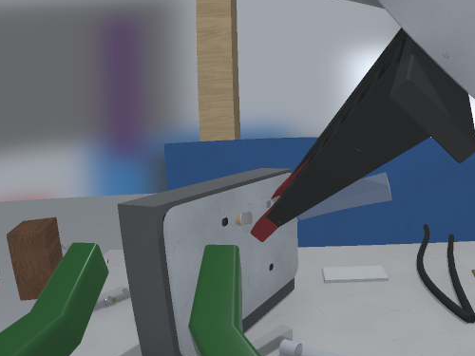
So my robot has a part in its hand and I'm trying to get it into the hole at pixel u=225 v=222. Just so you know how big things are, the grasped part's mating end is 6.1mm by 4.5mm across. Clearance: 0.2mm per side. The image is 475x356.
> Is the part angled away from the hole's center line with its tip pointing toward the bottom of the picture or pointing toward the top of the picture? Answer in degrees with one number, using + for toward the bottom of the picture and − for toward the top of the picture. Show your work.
Tip at [236, 220]
50 mm back along its center line: [331, 199]
If it were straight, that would be at [330, 228]
The difference has a component of 30.4 px toward the top of the picture
At about 2.16 px/mm, that's 30.4 / 2.16 = 14.1 mm
Its back end leans asin(14.1 / 50) = 16° that way, so its tip points toward the bottom of the picture
So: 16
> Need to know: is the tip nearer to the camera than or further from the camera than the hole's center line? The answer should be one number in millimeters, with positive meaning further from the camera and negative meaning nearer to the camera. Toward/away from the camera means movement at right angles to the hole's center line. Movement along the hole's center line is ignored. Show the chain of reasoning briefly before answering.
Tip at [236, 220], hole at [225, 222]
Gap along the axis ≈ 23.7 mm
Pushed straight in, it lands at [199, 217]
Its miss has a component of 25.4 px nearer to the camera
Scale that way ≈ 1.03 px/mm
Offset = 25.4 / 1.03 = 24.7 mm
So: -24.7
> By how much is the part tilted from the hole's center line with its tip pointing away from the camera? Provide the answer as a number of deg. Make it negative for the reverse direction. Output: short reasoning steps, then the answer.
If it were straight, the part would be seen about 58° from end-on
It's seen about 65° from end-on
Its back end leans 65 - 58 = 7° further from the camera, so its tip points nearer to the camera
So: -7
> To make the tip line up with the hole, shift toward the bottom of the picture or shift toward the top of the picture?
down
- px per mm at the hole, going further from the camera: 0.9
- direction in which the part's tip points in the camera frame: [-0.93, 0.20, 0.31]
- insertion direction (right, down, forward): [-0.90, -0.07, 0.43]
